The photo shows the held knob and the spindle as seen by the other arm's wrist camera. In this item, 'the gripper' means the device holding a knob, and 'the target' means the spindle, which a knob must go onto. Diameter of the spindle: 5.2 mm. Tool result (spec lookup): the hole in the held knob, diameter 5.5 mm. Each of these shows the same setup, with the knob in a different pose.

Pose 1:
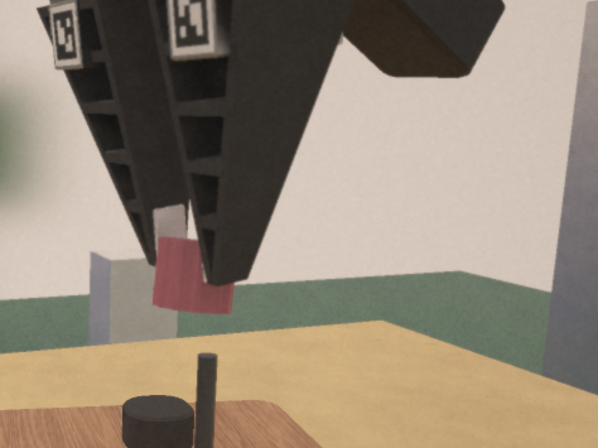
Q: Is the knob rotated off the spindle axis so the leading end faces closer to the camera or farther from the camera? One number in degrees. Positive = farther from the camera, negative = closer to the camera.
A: -7
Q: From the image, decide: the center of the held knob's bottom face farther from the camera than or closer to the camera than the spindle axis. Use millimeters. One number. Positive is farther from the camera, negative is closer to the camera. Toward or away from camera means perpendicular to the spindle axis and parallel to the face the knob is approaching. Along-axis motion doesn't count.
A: -3.0
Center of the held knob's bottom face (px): (191, 308)
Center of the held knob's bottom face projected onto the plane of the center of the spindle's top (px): (189, 357)

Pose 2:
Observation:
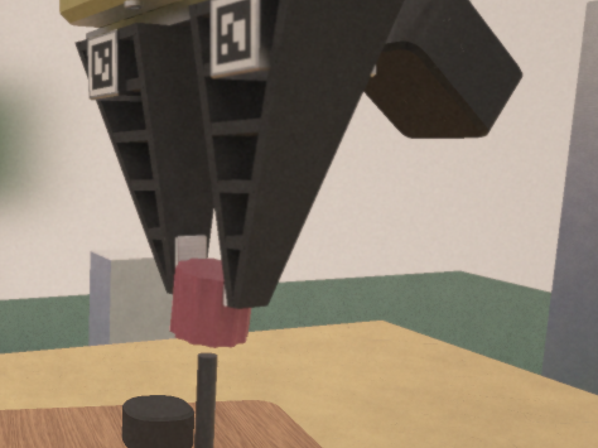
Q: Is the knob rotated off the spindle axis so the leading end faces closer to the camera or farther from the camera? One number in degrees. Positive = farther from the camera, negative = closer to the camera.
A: 6
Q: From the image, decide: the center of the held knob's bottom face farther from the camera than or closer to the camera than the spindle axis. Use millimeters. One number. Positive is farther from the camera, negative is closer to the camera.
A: 0.0
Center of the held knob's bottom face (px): (208, 333)
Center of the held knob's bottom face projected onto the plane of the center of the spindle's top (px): (207, 355)

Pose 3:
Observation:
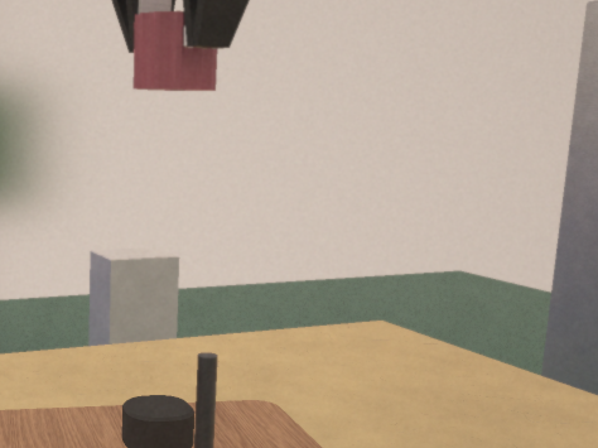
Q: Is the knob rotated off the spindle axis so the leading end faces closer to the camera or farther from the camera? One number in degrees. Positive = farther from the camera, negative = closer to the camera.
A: 0
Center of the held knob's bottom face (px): (174, 89)
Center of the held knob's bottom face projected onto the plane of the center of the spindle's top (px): (165, 353)

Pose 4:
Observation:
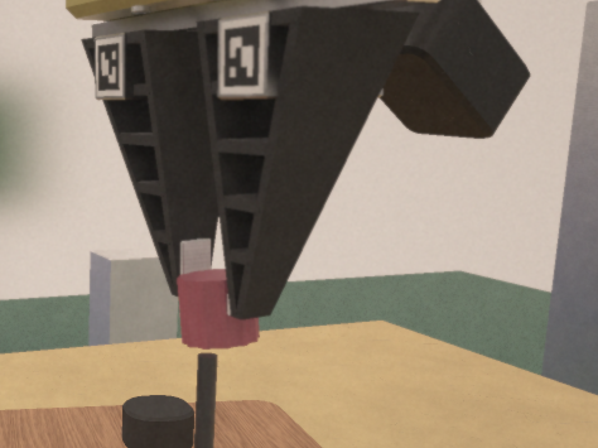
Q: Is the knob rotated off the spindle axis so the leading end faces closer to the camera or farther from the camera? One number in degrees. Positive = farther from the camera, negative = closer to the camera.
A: -2
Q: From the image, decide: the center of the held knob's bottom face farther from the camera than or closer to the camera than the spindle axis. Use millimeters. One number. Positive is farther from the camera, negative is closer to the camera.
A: 2.4
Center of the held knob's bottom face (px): (220, 340)
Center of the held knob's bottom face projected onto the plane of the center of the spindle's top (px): (220, 353)

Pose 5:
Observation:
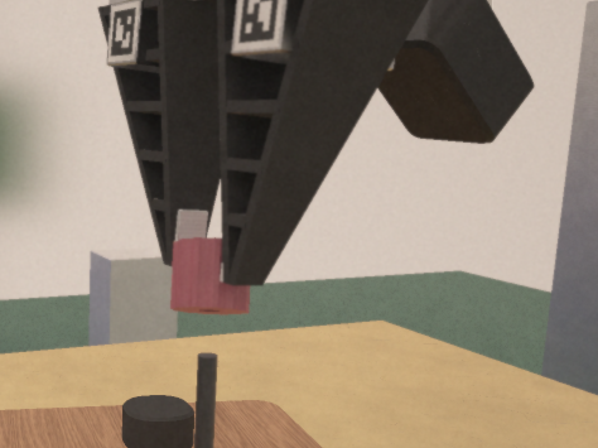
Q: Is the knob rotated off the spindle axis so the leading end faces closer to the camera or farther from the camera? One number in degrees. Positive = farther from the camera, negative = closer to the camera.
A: -18
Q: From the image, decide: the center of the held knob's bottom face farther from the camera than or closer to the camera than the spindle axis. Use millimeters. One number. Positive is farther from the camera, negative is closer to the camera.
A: 0.0
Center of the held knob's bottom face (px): (209, 310)
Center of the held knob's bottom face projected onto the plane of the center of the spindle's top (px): (207, 355)

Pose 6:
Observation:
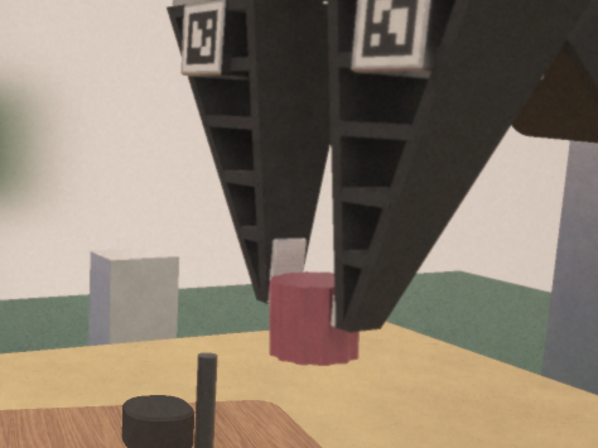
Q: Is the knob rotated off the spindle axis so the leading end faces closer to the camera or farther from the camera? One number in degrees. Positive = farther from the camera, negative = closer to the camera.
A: 0
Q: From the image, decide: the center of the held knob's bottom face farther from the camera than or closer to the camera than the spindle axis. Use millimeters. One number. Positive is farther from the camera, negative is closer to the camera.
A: -20.9
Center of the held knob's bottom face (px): (313, 353)
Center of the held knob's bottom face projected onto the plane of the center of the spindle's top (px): (311, 386)

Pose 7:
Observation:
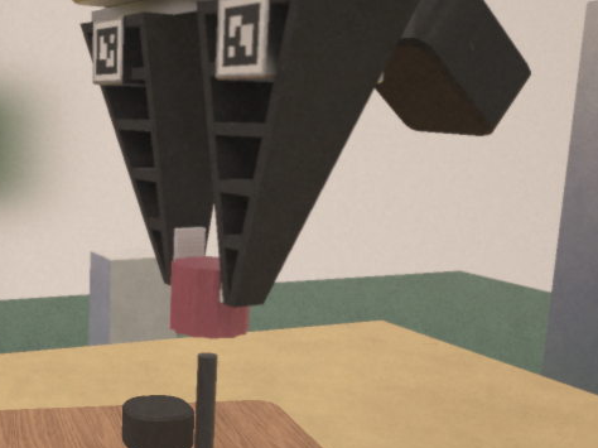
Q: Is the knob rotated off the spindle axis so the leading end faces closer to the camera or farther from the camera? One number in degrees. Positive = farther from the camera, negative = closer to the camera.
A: 0
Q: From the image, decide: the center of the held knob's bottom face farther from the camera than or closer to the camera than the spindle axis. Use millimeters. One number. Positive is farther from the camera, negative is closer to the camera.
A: 0.0
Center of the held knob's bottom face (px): (208, 328)
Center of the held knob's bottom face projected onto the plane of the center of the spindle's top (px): (207, 355)
